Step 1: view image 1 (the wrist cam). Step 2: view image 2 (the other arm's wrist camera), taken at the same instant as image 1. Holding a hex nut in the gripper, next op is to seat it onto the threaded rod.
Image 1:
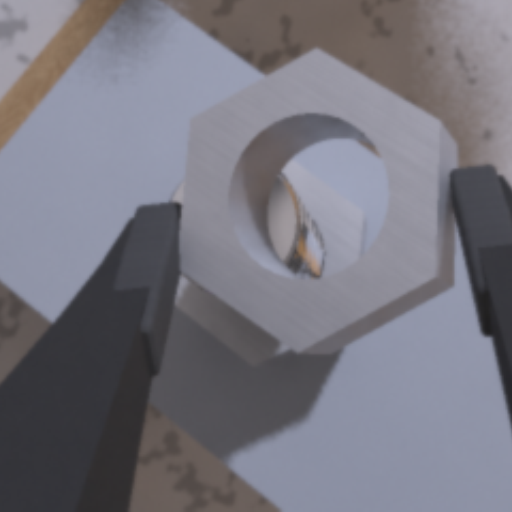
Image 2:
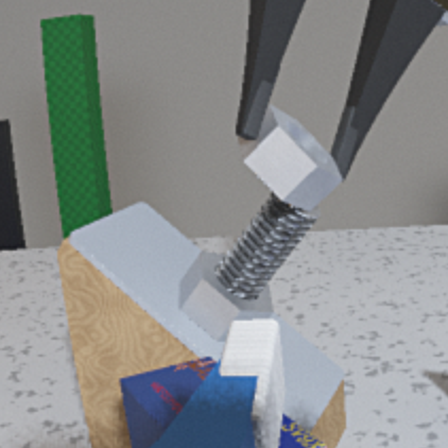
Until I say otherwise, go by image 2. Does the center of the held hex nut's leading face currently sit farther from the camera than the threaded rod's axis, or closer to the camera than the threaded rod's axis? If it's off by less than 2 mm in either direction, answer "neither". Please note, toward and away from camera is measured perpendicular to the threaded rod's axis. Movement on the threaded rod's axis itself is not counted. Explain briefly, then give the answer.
Leading end at [272, 175], threaded rod at [300, 198]
Gap along the axis ≈ 4.5 mm
Pushed straight on, it lands at [267, 183]
Its miss has a component of 7.5 px closer to the camera
Scale that way ≈ 0.79 px/mm
Offset = 7.5 / 0.79 = 9.5 mm
Answer: Closer

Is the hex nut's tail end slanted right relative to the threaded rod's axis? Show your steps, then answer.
Leading end at [272, 175]
20 mm back along its center line: [305, 142]
If it were straight, that would be at [300, 138]
The difference has a component of 6.7 px right
At about 2.39 px/mm, that's 6.7 / 2.39 = 2.8 mm
Its tail end leans asin(2.8 / 20) = 8° that way, so its leading end points left
Answer: Yes

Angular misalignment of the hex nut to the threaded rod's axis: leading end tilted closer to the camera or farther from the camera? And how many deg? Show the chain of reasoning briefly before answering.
If it were straight, the hex nut would be seen about 70° from end-on
It's seen about 76° from end-on
Its tail end leans 76 - 70 = 6° farther from the camera, so its leading end points closer to the camera
Answer: Closer, 6 degrees
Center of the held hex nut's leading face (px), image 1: [338, 211]
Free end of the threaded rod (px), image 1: [231, 222]
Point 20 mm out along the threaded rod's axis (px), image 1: [211, 205]
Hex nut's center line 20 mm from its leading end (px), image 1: [308, 194]
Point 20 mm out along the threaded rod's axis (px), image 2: [327, 164]
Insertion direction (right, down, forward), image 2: [-0.60, 0.71, 0.36]
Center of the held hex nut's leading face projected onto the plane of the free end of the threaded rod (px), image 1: [340, 215]

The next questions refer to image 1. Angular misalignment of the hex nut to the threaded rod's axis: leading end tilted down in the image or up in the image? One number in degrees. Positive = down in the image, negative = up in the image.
-1
